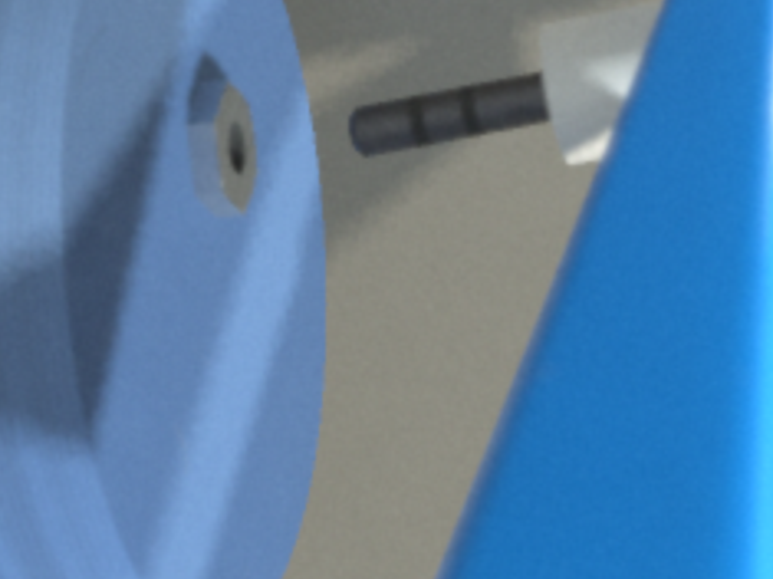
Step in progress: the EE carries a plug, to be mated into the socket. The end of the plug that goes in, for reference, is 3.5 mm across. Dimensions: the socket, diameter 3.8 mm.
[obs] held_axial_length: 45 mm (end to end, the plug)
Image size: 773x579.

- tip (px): x=354, y=133
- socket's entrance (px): x=236, y=147
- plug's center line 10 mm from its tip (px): x=499, y=105
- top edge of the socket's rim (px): x=234, y=121
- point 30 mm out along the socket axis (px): x=658, y=108
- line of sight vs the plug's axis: 76°
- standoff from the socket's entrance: 10.2 mm
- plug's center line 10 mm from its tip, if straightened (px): x=501, y=120
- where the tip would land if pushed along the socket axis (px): x=203, y=147
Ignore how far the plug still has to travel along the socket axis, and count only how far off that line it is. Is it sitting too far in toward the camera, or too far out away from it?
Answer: Too far in toward the camera
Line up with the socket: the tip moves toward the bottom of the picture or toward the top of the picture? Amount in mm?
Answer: down, 0.2 mm
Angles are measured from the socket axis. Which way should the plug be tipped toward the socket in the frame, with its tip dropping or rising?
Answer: rising
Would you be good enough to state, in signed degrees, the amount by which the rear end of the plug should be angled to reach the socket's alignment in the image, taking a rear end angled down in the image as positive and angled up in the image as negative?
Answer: +6°
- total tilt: 6°
